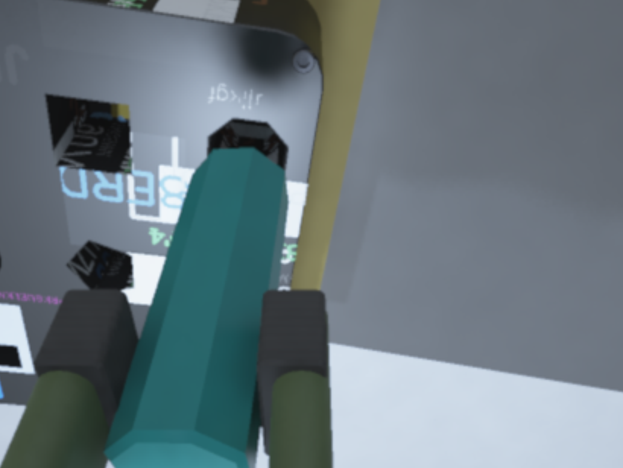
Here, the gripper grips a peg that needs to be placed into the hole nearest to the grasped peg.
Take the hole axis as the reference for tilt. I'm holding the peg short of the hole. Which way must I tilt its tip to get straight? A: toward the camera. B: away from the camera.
B
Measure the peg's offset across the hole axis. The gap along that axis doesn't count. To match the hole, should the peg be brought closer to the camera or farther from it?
Farther
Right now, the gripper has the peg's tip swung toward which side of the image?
Right
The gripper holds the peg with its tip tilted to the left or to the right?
The tip is tilted to the right.
